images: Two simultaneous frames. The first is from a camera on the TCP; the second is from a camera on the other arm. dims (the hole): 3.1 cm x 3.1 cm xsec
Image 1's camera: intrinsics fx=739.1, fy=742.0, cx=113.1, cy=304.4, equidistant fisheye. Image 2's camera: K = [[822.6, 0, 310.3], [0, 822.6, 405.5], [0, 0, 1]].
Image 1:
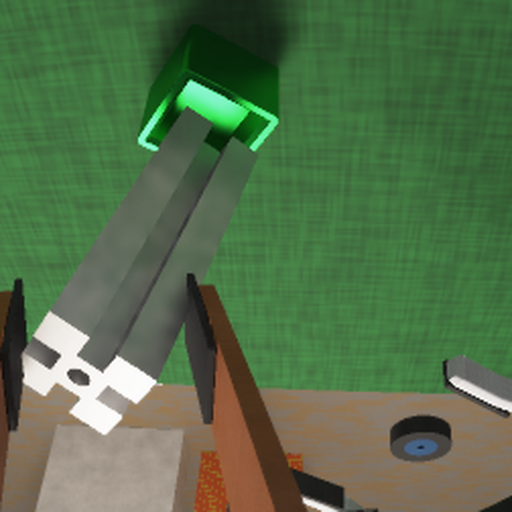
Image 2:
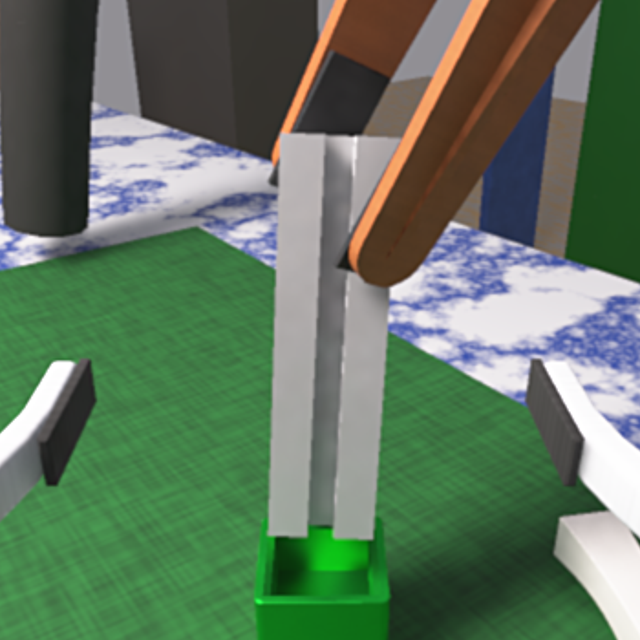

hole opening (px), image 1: [206, 130]
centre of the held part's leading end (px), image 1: [201, 159]
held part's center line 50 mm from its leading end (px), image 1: [156, 239]
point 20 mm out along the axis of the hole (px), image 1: [201, 165]
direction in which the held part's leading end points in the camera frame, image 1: [0.36, -0.63, 0.68]
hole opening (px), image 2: [321, 556]
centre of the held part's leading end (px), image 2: [320, 515]
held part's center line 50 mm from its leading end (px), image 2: [328, 355]
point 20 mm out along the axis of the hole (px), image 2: [320, 505]
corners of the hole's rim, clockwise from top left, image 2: [275, 525], [369, 524], [373, 590], [269, 591]
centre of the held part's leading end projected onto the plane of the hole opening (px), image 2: [320, 555]
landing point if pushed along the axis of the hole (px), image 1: [205, 131]

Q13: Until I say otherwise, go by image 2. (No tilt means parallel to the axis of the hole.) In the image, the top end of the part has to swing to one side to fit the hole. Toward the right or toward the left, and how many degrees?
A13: Toward the left, 4°

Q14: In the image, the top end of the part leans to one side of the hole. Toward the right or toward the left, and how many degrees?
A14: Toward the right, 4°

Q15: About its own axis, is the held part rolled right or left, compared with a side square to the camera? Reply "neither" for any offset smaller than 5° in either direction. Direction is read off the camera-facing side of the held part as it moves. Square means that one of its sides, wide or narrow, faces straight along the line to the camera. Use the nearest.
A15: neither

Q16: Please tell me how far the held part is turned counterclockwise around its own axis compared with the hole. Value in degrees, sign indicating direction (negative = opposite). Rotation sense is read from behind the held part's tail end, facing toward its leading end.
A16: 1

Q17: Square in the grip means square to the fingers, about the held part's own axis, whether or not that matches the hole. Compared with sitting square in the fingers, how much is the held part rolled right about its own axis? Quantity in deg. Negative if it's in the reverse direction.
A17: -27

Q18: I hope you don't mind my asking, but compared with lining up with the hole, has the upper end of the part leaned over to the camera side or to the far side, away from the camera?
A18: Far side

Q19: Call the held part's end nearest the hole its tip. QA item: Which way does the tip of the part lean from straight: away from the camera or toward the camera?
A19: The tip leans 14° toward the camera.
